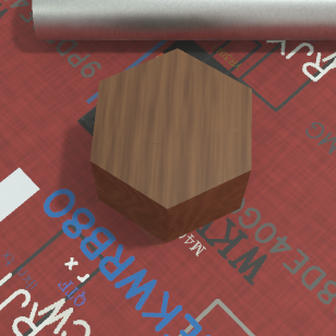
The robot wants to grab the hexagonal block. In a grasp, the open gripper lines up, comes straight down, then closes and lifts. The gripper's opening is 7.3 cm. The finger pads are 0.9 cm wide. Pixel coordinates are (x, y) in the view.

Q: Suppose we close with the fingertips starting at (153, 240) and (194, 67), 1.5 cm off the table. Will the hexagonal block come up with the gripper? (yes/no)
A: yes
